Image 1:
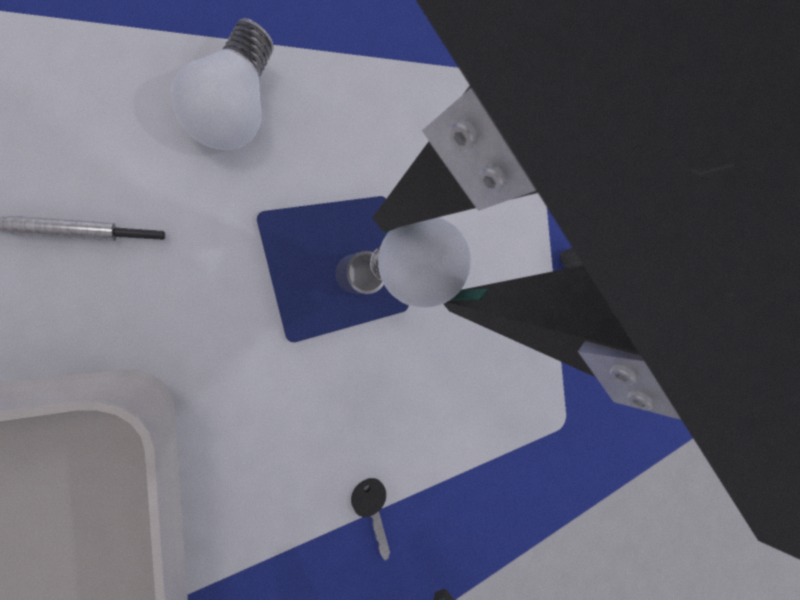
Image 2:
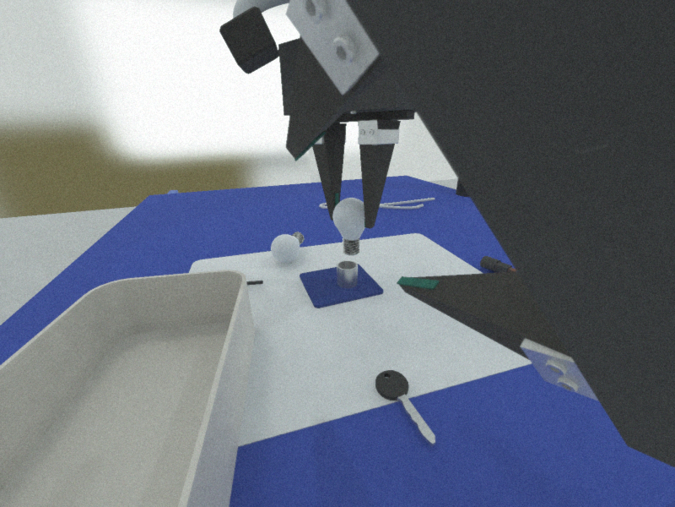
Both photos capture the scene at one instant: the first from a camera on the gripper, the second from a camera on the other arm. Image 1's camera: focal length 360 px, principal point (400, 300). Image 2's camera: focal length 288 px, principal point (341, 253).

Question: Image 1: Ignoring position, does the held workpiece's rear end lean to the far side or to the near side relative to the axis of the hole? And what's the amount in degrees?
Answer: near side, 1 degree

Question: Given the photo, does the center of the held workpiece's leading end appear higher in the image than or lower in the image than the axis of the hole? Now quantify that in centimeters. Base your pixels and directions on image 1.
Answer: higher, 0.3 cm

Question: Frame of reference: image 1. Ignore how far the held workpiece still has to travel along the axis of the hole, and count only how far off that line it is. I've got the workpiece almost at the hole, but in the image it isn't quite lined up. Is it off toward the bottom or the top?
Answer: top

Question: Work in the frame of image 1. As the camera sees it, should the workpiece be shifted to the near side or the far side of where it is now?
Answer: the near side

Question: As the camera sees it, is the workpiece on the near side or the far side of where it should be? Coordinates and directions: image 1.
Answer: the far side

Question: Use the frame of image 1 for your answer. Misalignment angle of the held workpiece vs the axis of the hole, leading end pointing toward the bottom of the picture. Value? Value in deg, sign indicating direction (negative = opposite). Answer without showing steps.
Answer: -2

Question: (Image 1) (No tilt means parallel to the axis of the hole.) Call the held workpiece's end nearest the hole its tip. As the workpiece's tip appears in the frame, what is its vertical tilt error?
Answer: Tip tilted up

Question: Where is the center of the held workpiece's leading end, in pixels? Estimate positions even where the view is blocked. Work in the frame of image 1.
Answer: (385, 263)

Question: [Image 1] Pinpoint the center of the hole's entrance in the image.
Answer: (367, 272)

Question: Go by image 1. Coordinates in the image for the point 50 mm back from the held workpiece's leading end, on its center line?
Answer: (441, 261)

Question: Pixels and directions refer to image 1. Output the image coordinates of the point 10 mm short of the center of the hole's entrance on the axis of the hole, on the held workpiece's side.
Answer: (374, 271)

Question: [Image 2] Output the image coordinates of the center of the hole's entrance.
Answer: (347, 265)

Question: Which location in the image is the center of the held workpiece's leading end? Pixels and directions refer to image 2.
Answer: (351, 252)

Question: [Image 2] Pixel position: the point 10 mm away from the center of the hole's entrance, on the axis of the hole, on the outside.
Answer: (347, 255)

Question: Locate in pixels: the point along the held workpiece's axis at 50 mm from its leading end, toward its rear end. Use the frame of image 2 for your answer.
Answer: (351, 203)

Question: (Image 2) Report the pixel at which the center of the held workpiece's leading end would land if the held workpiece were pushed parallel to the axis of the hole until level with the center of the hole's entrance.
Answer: (351, 263)

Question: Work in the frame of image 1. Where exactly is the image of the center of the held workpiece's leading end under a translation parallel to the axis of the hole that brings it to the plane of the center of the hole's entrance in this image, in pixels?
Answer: (376, 264)

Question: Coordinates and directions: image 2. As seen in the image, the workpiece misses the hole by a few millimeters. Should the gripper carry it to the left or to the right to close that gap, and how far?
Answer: To the left, 4 mm

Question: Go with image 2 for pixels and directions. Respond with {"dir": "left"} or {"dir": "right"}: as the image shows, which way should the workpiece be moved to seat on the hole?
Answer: {"dir": "left"}

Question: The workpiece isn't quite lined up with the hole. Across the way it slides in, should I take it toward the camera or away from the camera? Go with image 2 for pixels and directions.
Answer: toward
